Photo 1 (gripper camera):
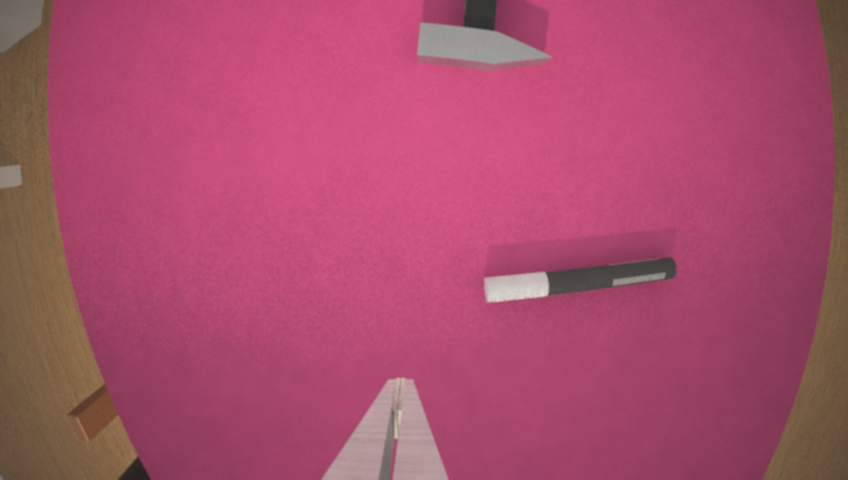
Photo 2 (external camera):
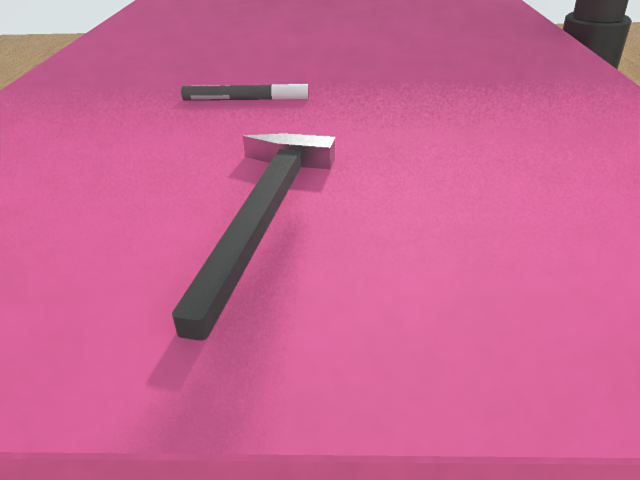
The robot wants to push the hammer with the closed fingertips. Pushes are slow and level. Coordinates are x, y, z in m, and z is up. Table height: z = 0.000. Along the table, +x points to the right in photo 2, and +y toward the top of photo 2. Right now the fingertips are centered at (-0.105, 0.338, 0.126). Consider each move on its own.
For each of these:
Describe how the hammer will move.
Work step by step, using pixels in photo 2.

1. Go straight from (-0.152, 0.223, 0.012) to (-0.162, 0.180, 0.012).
Center of mass: (290, 159)
Path: (306, 133) to (293, 154)
Looking along the push, its line passes 0.001 m left of the center of mass.
That leaves almost no lever to turn it.
Answer: It slides along with almost no turn.

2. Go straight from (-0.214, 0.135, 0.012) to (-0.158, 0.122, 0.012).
Center of mass: (290, 159)
Path: (223, 181) to (295, 188)
Looking along the push, its line passes 0.050 m right of the center of mass.
Pushing on the right turns it counterclockwise.
Answer: It slides, and turns counterclockwise by about 30° (seen from above).

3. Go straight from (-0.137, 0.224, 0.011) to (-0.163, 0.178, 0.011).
Center of mass: (290, 159)
Path: (322, 133) to (292, 156)
The line of the push goes through the center of mass.
That leaves almost no lever to turn it.
Answer: It slides along with almost no turn.

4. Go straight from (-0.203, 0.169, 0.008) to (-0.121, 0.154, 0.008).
Center of mass: (290, 159)
Path: (244, 165) to (343, 172)
Looking along the push, its line passes 0.013 m right of the center of mass.
Pushing on the right turns it counterclockwise.
Answer: It slides, and turns counterclockwise by about 60° (seen from above).

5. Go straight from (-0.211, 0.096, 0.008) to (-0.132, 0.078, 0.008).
Center of mass: (290, 159)
Path: (221, 212) to (331, 223)
Looking along the push, its line passes 0.088 m right of the center of mass.
Pushing on the right turns it counterclockwise.
Answer: It slides, and turns counterclockwise by about 35° (seen from above).
